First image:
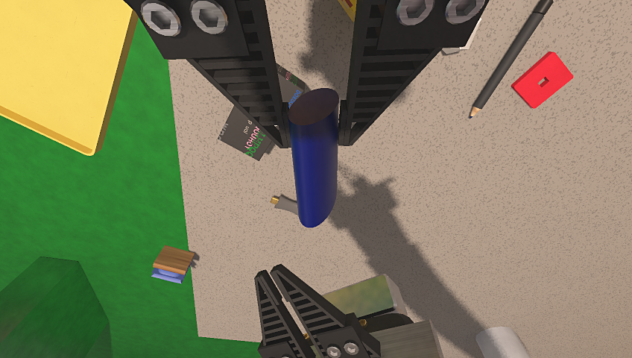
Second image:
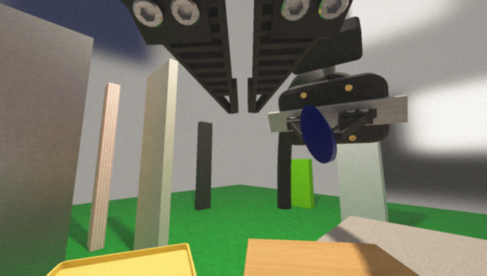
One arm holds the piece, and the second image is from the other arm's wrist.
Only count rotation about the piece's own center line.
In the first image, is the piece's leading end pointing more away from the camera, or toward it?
away
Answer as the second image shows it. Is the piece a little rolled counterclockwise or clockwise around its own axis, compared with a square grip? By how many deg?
counterclockwise, 14°
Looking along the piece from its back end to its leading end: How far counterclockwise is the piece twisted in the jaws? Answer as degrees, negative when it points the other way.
-14
